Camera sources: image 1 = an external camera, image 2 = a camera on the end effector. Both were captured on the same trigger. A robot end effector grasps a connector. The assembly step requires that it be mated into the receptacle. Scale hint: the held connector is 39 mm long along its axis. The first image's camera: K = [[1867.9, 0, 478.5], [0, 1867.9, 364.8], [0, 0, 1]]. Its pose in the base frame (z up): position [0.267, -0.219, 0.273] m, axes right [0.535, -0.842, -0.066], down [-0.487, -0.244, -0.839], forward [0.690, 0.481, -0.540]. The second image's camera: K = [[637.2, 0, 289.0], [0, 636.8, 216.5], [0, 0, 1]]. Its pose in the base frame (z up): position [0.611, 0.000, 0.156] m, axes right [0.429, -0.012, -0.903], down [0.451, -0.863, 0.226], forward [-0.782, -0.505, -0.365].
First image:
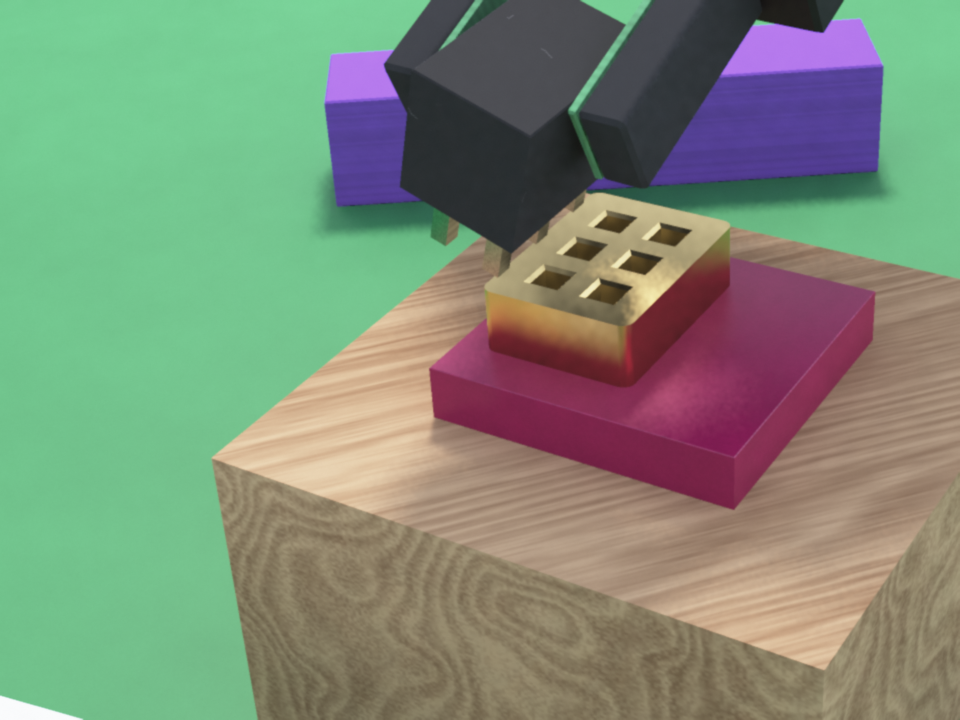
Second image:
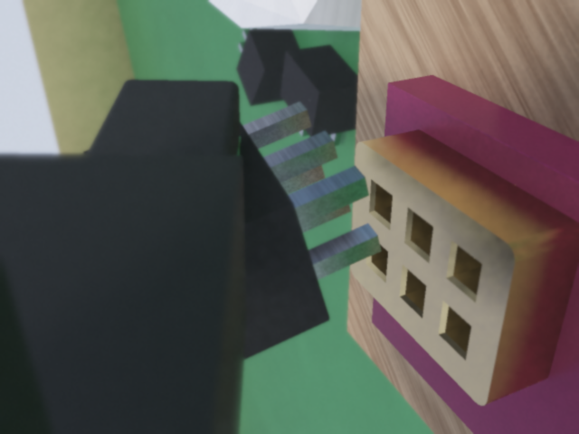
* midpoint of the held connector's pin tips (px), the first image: (508, 219)
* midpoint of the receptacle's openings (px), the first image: (609, 255)
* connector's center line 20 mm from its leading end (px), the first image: (521, 138)
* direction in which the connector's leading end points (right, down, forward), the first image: [-0.11, 0.68, 0.73]
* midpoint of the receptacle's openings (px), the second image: (415, 263)
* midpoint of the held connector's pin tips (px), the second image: (338, 172)
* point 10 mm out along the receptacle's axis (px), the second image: (366, 278)
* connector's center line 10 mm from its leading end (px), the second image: (285, 195)
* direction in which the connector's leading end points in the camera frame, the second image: [0.91, -0.40, 0.12]
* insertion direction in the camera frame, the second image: [0.90, -0.23, 0.37]
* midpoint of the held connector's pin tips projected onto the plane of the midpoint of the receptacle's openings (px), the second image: (386, 161)
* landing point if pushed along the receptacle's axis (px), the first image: (511, 264)
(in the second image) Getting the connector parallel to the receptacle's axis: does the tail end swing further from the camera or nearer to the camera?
nearer
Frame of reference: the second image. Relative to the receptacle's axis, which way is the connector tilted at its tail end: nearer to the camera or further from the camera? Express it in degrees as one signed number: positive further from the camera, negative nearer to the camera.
15
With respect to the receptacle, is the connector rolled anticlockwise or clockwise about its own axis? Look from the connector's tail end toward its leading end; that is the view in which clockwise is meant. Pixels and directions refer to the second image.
clockwise
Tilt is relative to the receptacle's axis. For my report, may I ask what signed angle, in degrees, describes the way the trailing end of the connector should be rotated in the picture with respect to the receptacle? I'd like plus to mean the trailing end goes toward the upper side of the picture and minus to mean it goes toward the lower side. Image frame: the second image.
+9°
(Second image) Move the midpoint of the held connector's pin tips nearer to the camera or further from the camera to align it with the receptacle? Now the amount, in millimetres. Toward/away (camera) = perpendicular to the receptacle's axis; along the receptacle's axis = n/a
nearer, 0.4 mm
